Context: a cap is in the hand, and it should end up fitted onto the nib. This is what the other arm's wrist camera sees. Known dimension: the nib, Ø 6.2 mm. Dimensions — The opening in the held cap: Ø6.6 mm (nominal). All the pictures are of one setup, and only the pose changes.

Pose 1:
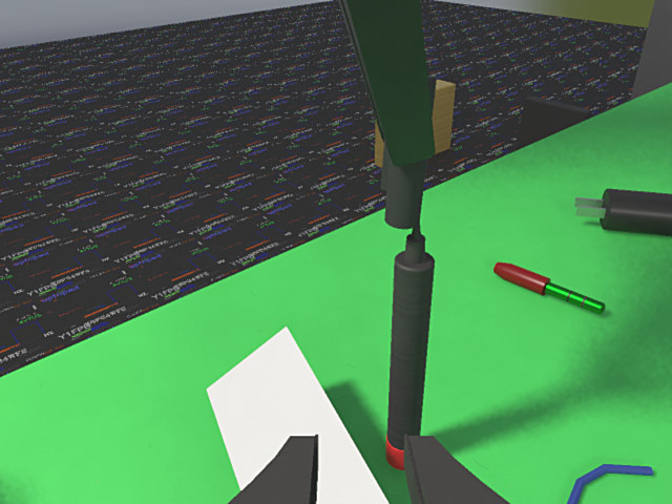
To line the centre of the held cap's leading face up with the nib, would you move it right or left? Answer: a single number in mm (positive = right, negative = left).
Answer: 4.3

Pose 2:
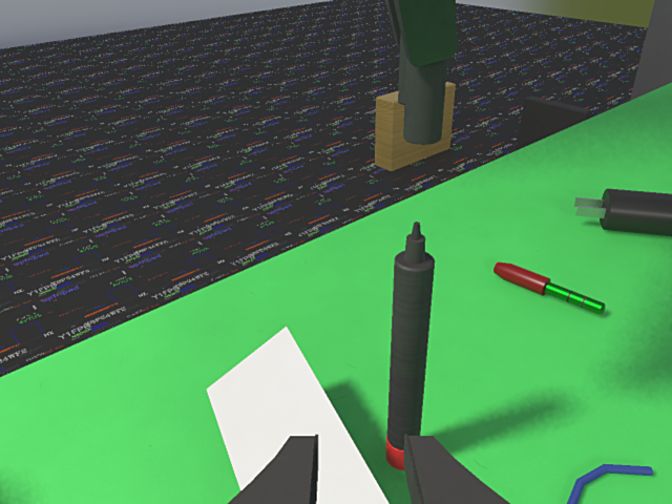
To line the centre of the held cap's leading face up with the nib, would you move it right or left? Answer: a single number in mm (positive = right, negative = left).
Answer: 0.0

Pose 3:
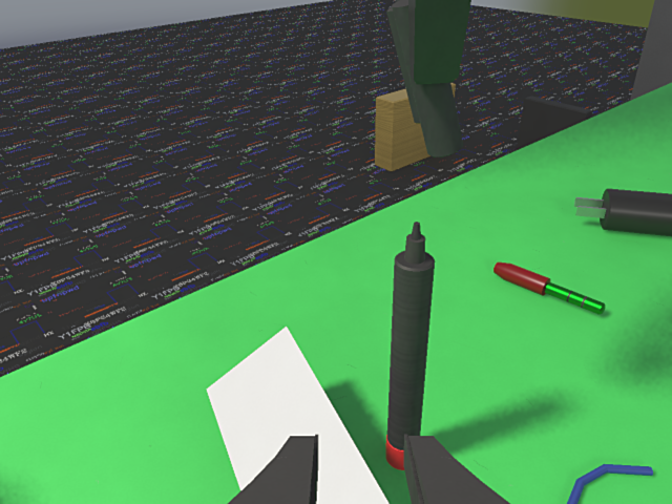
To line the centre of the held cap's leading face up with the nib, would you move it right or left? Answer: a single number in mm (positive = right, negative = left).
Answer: -6.5

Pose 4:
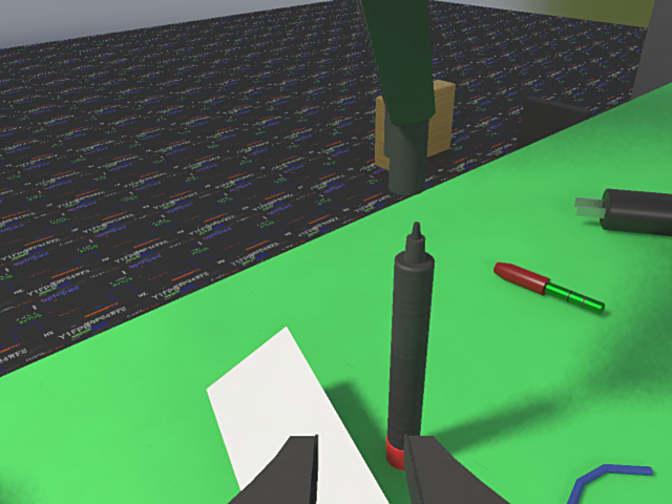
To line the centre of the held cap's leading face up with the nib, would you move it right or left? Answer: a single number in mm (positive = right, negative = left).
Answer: 3.4

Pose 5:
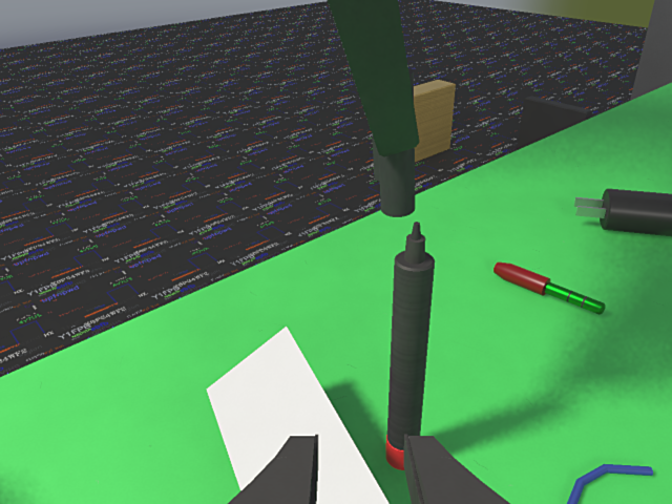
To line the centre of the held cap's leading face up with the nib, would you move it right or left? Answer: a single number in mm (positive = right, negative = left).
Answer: 5.7

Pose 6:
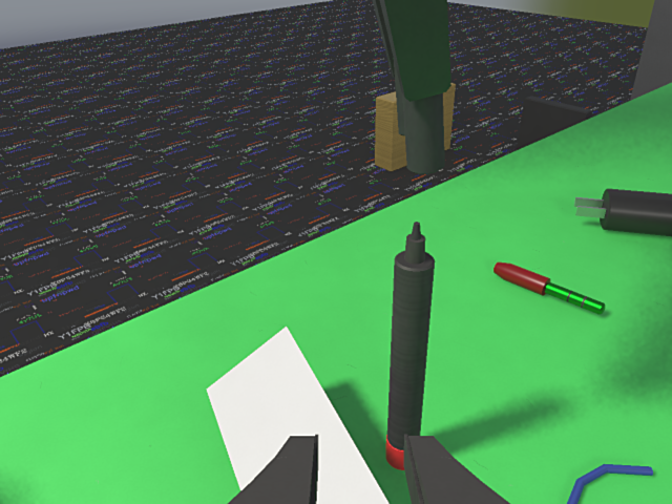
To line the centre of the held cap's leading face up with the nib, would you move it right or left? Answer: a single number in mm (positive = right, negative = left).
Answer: -1.5

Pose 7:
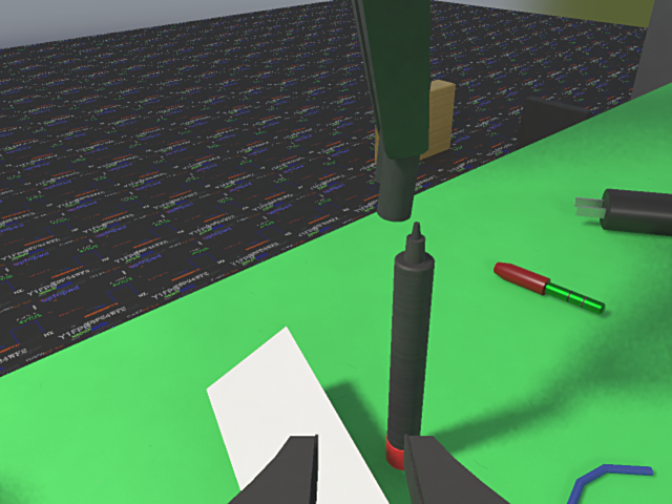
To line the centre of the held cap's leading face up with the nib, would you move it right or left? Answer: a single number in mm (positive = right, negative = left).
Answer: 6.8

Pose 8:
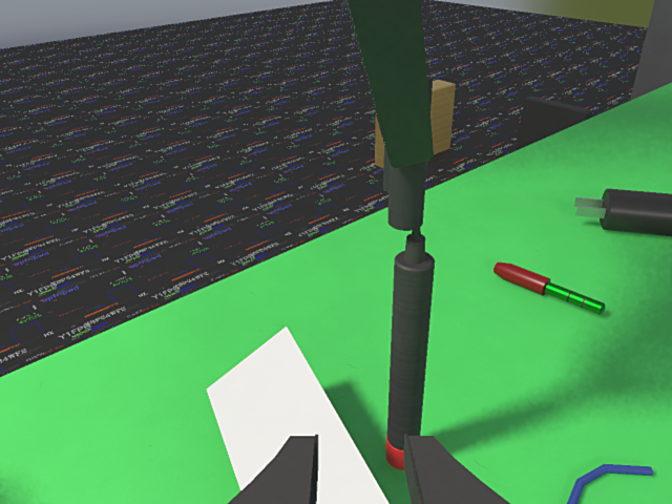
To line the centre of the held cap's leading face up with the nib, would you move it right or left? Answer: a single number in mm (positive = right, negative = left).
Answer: 3.3
